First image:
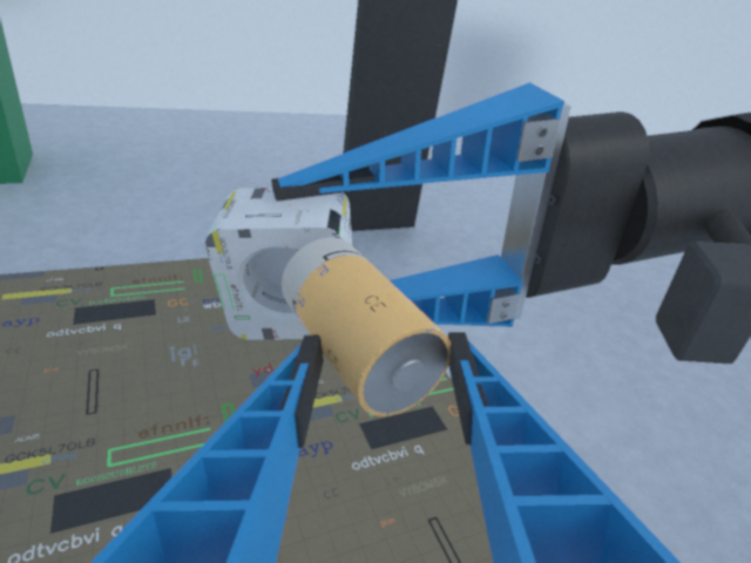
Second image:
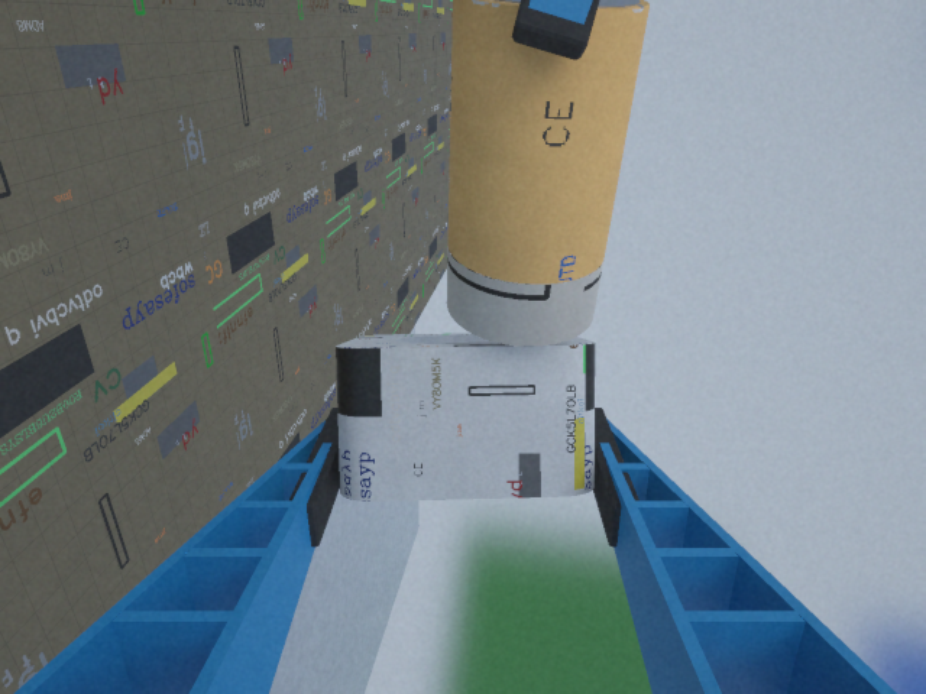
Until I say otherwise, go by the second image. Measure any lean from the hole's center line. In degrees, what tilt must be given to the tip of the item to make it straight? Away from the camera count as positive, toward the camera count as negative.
-30.3°

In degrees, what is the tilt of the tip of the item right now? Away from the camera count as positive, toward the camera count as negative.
+30.3°

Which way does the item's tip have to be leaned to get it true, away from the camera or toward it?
Toward

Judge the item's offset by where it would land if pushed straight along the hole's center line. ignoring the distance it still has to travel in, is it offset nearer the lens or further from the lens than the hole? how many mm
nearer the lens, 16.8 mm

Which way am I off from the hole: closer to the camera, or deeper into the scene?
Closer to the camera.

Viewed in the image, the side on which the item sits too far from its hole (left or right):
Right

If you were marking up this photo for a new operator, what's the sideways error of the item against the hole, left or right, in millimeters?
Right, 11.6 mm

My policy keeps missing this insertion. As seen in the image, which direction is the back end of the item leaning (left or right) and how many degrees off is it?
Right, 4.0 degrees
